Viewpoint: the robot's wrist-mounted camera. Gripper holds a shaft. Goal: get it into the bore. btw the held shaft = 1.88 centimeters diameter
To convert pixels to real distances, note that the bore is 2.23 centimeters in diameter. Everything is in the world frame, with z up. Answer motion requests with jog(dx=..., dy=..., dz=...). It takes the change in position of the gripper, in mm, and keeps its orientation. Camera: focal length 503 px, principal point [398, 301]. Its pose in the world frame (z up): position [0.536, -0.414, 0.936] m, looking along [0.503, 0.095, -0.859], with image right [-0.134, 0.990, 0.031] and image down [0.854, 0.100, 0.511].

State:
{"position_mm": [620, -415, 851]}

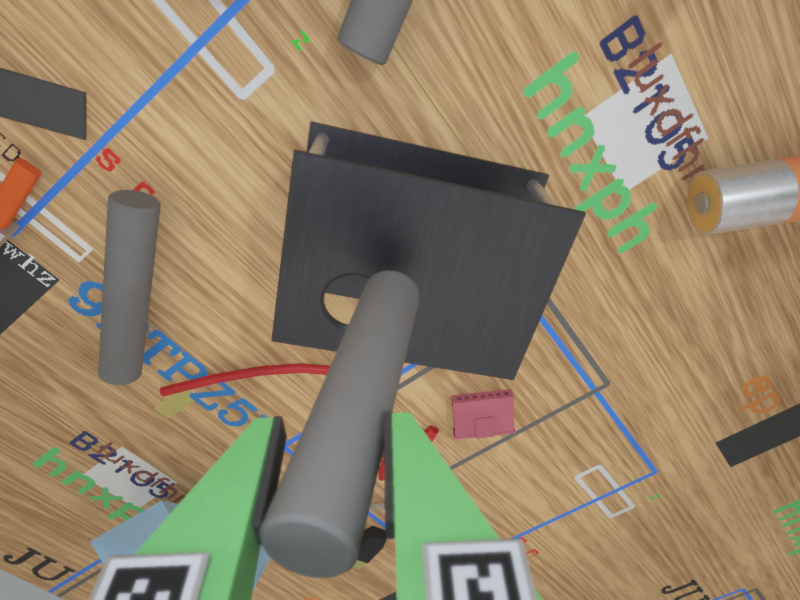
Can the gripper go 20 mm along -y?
jog(dx=0, dy=-20, dz=0)

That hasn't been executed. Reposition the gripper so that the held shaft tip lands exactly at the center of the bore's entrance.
jog(dx=13, dy=-12, dz=-13)
